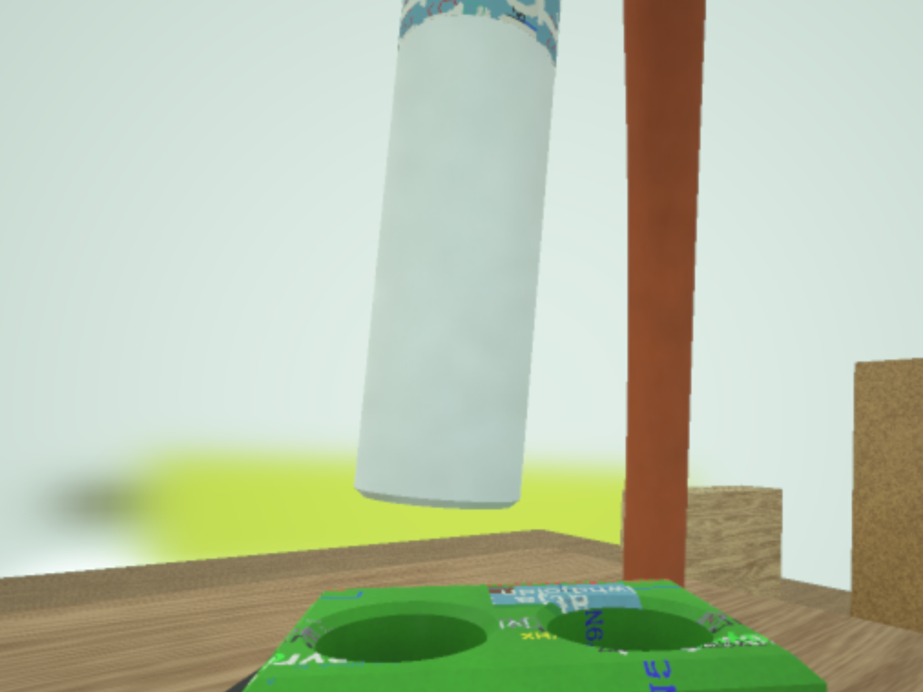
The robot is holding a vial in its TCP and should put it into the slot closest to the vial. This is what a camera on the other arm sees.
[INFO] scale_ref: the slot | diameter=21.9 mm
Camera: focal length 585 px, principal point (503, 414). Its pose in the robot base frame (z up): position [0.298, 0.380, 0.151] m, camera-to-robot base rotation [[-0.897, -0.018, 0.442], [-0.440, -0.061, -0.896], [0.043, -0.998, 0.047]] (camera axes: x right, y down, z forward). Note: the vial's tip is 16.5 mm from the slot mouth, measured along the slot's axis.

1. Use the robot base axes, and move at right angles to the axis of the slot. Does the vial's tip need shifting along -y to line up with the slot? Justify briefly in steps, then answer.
Move right ≈ -4.4 mm, along [-0.83, -0.56, 0.05]
Move to the far side ≈ 1.5 mm, along [0.56, -0.83, -0.01]
y: -4.4 × -0.56 + 1.5 × -0.83 = 1.2 mm
=> No
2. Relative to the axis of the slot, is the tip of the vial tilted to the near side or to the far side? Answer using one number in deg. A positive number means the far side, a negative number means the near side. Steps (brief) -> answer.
If it were straight, the vial would be seen about 84° from end-on
It's seen about 85° from end-on
Its back end leans 85 - 84 = 1° to the far side, so its tip points to the near side
=> -1
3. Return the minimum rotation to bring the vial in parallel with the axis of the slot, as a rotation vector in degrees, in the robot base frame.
[-3, 4, 0]
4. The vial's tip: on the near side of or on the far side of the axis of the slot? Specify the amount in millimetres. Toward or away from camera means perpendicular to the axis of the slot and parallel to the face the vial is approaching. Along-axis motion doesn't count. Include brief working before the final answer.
Tip at (437, 500), slot at (403, 626)
Gap along the axis ≈ 16.5 mm
Pushed straight in, it lands at (437, 628)
Its miss has a component of 3.5 px to the near side
Scale that way ≈ 2.41 px/mm
Offset = 3.5 / 2.41 = 1.5 mm
=> Near side, 1.5 mm
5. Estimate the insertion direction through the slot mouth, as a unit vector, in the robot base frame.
[-0.04, -0.02, -1.00]
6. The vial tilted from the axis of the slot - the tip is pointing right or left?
Left
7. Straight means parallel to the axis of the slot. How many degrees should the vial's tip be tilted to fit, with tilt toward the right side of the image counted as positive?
5°
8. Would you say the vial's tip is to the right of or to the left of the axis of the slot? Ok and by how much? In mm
Right, 4.4 mm
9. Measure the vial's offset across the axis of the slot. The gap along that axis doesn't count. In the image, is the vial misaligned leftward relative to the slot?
No
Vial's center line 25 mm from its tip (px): (454, 311)
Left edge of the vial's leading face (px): (362, 494)
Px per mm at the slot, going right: 7.8
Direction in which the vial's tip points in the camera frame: [-0.08, 0.99, -0.07]
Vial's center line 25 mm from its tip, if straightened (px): (437, 309)
